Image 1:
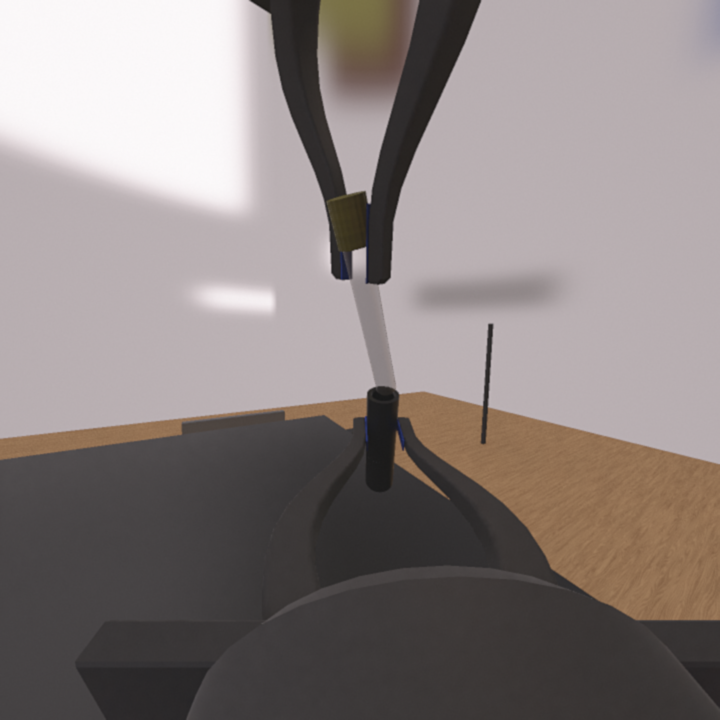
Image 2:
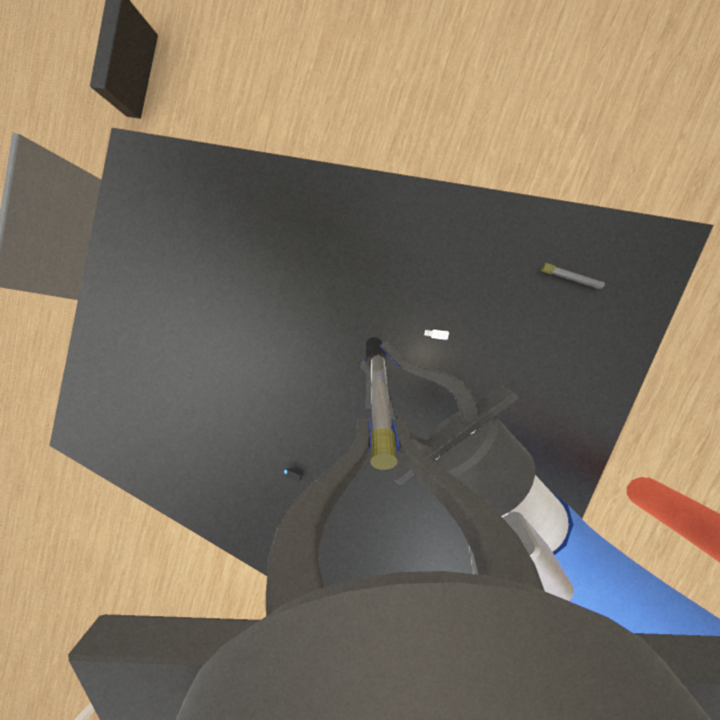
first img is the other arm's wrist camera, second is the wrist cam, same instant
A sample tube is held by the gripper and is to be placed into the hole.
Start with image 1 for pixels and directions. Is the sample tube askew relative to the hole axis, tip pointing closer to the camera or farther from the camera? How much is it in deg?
14 degrees farther
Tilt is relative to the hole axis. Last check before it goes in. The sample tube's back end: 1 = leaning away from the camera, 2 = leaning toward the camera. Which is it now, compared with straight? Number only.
2
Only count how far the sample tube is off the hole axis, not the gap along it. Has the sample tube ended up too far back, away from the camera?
Yes
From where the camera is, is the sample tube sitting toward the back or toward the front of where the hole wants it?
back
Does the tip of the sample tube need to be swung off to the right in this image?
No.
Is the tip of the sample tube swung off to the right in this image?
Yes.
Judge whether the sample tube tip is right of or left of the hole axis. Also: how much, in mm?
2 mm right
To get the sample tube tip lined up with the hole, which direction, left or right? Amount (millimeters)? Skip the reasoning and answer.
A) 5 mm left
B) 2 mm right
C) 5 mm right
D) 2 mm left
D
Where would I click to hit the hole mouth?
(383, 394)
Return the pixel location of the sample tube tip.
(386, 389)
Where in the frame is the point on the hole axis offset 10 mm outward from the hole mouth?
(383, 376)
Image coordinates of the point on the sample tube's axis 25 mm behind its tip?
(377, 347)
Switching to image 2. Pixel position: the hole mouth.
(377, 363)
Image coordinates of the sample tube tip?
(377, 360)
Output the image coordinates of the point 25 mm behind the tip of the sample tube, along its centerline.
(379, 382)
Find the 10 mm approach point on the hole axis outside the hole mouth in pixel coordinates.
(378, 368)
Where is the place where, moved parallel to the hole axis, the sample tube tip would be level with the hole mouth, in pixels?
(377, 360)
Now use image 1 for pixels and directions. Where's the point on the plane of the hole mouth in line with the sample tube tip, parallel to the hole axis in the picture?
(386, 392)
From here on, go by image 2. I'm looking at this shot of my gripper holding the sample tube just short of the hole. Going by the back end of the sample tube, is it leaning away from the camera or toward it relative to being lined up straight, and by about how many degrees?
Away from the camera, 17°
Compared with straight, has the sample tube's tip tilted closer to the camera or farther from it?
Closer to the camera.
